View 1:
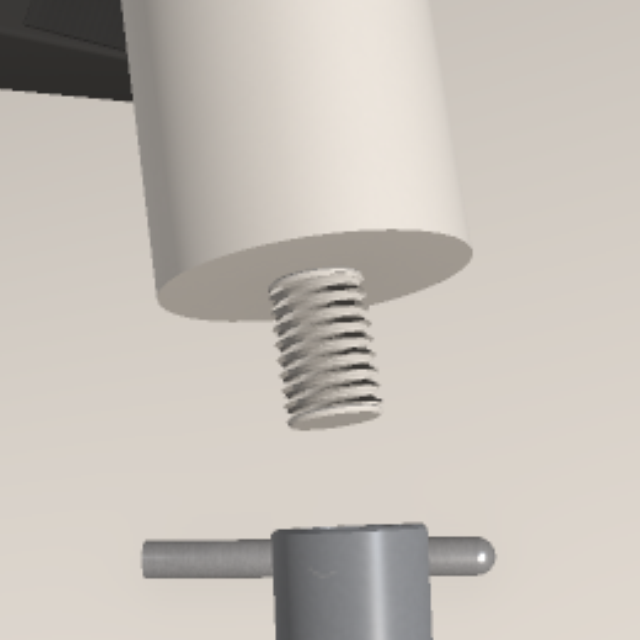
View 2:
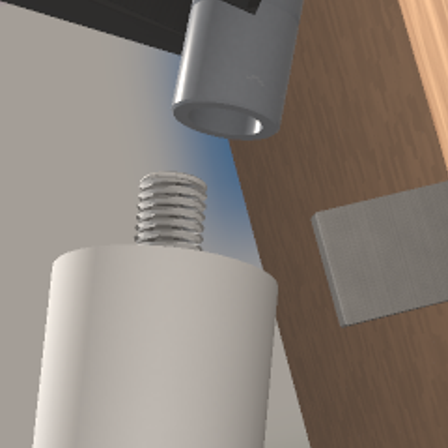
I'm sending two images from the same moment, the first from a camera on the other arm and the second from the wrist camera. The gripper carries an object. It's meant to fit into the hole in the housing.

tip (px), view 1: [335, 421]
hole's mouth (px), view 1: [349, 526]
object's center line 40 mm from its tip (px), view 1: [279, 39]
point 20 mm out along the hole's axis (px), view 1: [340, 333]
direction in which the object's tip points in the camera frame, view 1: [0.14, 0.98, -0.11]
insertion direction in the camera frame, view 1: [0.04, 1.00, -0.02]
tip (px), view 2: [174, 183]
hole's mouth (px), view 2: [224, 121]
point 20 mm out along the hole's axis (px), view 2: [199, 254]
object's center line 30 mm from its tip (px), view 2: [153, 387]
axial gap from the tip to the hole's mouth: 10.6 mm
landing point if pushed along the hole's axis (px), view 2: [188, 112]
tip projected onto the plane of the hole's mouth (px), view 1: [340, 528]

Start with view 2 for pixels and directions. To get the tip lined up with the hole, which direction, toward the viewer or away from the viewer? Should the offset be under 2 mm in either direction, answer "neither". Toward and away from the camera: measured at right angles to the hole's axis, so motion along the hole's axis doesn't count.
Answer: neither

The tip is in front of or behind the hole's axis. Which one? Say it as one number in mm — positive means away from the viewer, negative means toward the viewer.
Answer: -1.0

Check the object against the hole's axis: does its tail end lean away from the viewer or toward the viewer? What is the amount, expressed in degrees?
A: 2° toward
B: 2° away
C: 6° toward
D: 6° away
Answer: C

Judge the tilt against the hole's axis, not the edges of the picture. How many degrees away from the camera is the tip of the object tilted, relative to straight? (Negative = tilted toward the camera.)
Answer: 6°

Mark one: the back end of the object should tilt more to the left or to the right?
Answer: left

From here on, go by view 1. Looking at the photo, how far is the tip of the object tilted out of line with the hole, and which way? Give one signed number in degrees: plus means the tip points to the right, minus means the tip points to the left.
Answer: 6°

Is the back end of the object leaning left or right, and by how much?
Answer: Left, 6°
